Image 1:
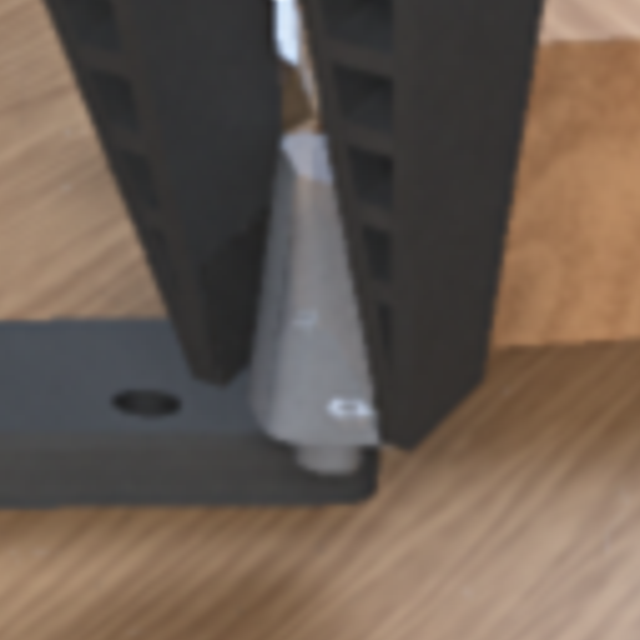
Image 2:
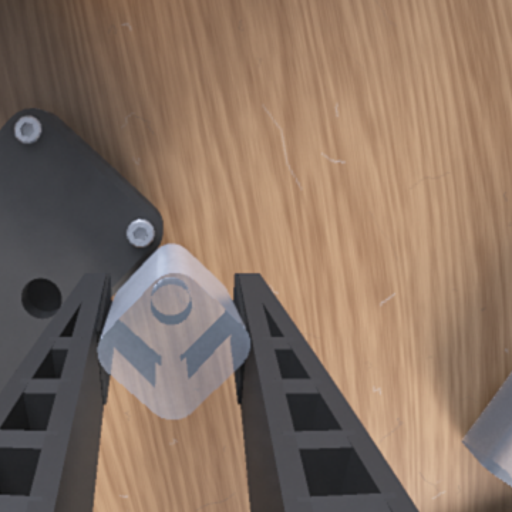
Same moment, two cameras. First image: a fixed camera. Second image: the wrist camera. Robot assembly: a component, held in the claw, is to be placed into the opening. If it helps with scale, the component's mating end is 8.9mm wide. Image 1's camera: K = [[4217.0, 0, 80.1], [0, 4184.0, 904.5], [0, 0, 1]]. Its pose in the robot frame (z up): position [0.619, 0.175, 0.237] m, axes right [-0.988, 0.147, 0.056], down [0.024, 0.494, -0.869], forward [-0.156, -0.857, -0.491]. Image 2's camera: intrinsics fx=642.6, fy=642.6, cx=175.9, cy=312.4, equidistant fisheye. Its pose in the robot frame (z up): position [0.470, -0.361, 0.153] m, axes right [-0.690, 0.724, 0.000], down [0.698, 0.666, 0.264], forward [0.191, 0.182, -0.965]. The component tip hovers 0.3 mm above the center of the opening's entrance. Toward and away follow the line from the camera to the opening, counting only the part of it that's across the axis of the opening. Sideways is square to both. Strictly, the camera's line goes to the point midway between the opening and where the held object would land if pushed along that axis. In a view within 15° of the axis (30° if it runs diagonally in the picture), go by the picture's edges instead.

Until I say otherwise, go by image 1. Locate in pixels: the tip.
(326, 460)

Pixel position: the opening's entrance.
(146, 403)

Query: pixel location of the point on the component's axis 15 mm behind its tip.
(340, 357)

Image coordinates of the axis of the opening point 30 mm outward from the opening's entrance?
(161, 198)

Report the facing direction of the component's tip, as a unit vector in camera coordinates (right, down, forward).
[-0.10, 0.87, 0.48]

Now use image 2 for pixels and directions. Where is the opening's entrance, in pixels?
(41, 298)

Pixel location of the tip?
(170, 295)

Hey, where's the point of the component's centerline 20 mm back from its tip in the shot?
(171, 316)

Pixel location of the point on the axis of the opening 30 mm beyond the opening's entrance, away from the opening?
(9, 337)

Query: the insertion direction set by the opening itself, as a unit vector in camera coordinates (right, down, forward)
[0.00, -0.26, 0.96]

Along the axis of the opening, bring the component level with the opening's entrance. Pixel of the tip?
(170, 295)

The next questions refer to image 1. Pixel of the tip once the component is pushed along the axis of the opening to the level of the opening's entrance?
(326, 463)

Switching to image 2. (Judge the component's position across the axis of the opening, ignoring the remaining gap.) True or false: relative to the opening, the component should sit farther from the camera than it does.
True

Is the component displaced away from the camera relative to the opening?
No

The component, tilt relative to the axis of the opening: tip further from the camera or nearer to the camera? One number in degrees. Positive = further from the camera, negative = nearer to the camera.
+2

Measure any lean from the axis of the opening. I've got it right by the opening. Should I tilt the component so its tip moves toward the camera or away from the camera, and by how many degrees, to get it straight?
Tip toward the camera, 2°

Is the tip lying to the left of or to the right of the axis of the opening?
right

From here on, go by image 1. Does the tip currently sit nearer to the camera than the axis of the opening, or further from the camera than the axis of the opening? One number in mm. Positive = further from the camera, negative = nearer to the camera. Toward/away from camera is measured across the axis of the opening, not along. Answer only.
-16.3

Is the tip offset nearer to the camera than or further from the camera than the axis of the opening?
nearer
